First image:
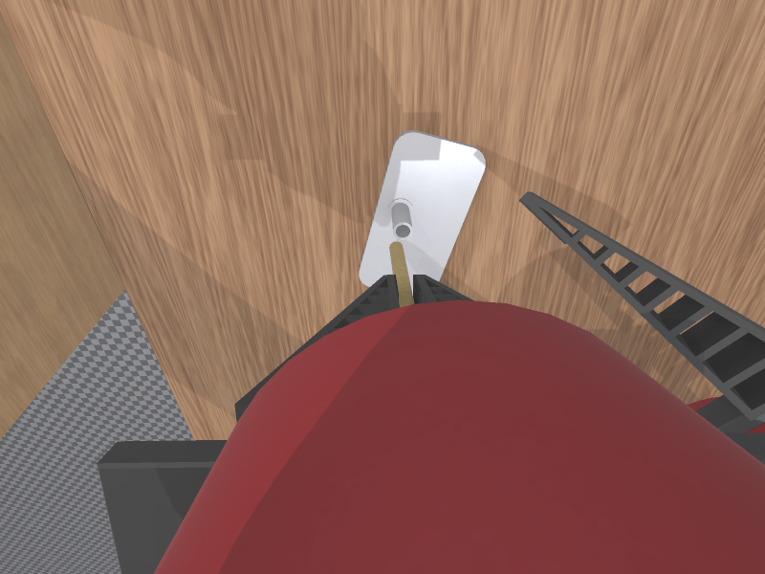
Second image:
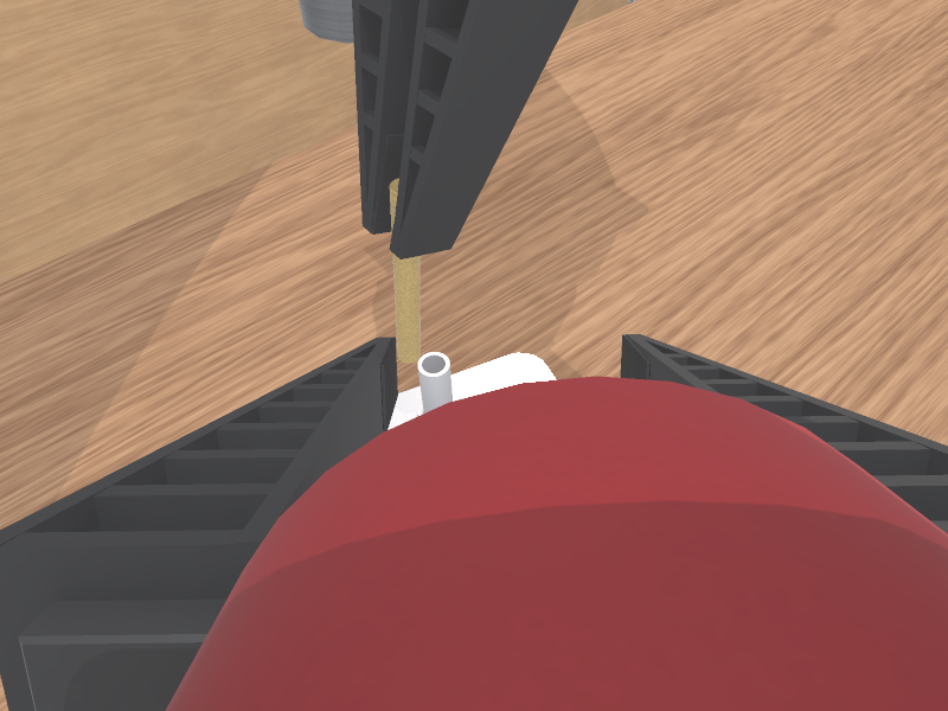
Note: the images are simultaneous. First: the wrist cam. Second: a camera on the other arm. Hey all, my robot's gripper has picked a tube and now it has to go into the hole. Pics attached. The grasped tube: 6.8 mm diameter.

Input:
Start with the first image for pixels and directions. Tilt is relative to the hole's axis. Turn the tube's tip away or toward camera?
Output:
toward
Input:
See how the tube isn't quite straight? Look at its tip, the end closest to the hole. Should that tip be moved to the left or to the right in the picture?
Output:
Right
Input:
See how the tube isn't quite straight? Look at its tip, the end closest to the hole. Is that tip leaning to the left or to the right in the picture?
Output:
Left
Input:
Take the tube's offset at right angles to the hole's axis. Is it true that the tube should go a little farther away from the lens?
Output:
No
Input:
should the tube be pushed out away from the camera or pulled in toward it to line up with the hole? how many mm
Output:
pulled in toward the camera, 5.5 mm
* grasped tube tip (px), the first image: (396, 247)
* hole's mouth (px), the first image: (402, 231)
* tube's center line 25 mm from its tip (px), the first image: (400, 271)
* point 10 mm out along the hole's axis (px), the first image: (404, 241)
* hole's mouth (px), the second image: (433, 364)
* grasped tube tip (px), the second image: (409, 354)
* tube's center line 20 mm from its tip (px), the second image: (407, 306)
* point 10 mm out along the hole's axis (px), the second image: (431, 342)
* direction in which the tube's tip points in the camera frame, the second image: [-0.05, 0.66, 0.75]
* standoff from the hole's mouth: 5.8 mm
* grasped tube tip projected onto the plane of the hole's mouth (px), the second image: (410, 366)
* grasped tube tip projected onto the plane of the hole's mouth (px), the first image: (395, 242)
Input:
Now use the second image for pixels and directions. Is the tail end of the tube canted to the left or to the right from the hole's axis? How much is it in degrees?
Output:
4° right
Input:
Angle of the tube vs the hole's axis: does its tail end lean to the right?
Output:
yes
